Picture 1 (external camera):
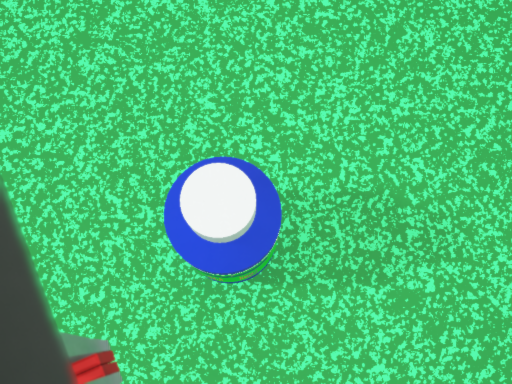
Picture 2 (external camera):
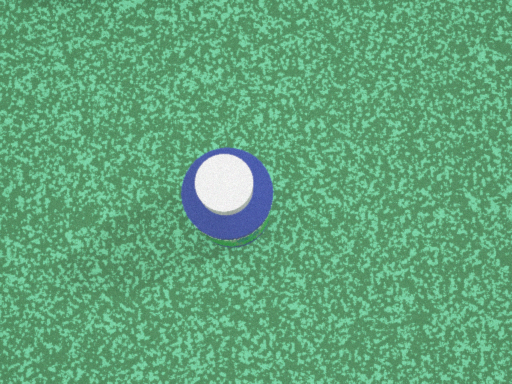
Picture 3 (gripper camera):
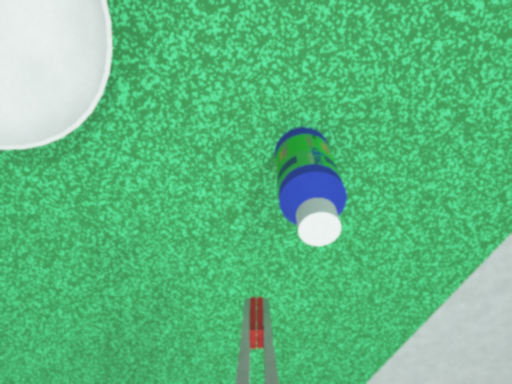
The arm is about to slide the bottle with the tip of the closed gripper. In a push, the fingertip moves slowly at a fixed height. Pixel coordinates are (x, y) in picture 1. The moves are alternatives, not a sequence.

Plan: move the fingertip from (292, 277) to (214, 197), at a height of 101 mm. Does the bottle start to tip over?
Yes.

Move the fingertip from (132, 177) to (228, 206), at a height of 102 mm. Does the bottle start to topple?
Yes.
